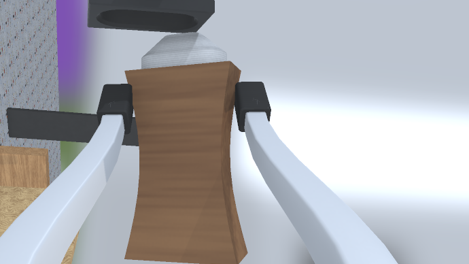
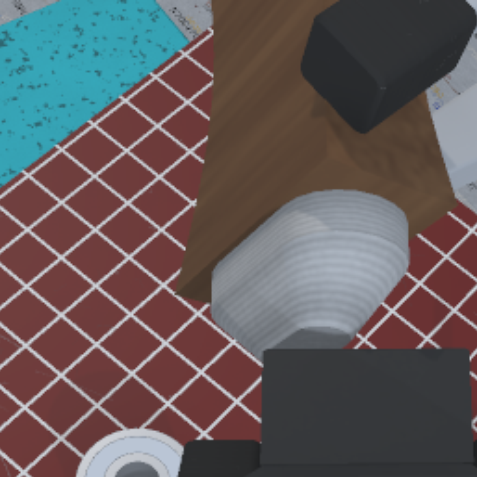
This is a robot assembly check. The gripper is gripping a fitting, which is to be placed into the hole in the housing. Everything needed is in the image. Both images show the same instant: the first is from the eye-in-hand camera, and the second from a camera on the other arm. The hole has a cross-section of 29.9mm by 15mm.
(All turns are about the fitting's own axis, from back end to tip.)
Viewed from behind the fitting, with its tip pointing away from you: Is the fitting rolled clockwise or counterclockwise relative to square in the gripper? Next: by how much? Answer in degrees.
counterclockwise, 19 deg

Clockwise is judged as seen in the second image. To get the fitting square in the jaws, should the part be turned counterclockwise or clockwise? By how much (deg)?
counterclockwise, 19 deg

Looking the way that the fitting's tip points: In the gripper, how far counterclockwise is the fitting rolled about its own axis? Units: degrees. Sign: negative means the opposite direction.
19
